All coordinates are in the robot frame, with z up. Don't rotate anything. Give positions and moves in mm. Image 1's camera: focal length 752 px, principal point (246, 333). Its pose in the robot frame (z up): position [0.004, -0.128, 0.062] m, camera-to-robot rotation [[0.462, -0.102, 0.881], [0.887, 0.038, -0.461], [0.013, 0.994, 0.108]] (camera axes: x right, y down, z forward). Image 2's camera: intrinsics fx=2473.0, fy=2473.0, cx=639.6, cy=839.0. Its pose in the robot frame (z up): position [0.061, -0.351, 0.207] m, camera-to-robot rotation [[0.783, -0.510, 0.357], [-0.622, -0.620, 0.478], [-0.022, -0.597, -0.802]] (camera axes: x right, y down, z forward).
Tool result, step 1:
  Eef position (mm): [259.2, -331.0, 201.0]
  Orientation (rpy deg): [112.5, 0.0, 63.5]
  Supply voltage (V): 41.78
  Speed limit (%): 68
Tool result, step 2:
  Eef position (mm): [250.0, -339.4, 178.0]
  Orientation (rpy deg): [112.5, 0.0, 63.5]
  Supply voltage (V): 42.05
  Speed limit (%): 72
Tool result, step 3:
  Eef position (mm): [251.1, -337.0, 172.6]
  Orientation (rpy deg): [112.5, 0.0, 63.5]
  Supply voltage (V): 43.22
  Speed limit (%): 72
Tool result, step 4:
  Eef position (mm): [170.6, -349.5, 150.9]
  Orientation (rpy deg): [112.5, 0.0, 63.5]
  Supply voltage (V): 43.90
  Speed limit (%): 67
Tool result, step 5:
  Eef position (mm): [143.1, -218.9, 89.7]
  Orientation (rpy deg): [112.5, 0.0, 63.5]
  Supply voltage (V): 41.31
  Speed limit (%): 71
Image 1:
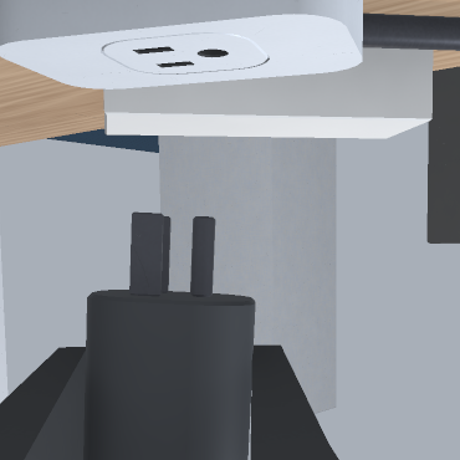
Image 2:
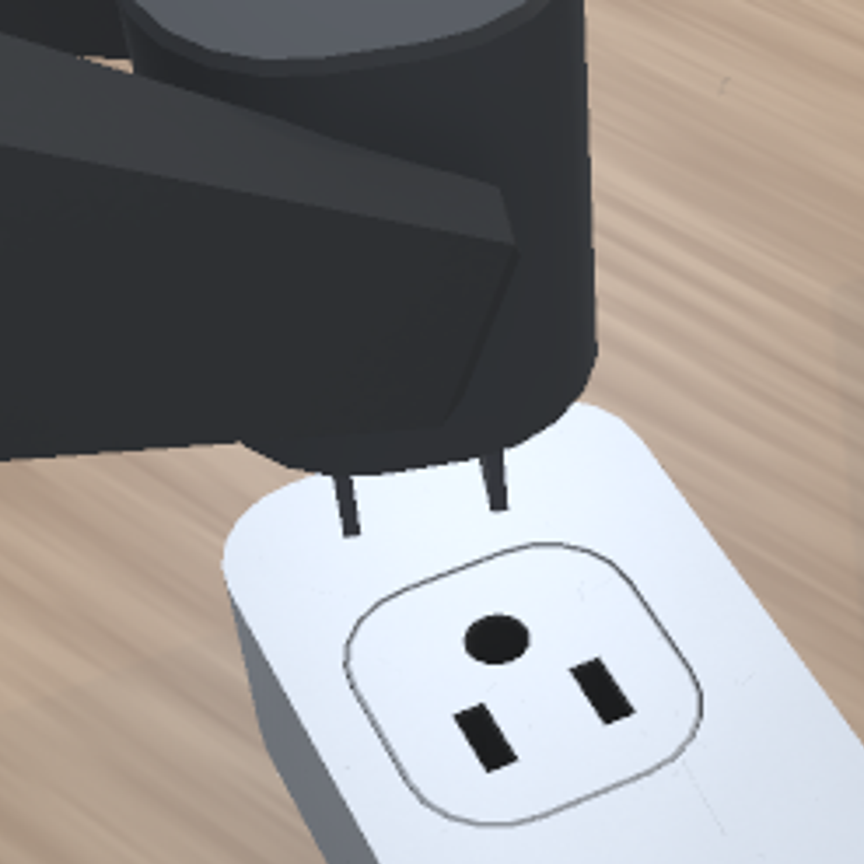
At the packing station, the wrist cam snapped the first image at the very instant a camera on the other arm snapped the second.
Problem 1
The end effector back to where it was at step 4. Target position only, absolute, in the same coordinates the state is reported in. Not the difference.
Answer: [170.6, -349.5, 150.9]

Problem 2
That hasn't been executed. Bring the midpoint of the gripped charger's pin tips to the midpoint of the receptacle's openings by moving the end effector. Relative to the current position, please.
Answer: [8.2, -1.6, -34.6]

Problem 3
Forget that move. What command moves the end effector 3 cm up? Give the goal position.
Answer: [143.1, -218.9, 119.7]
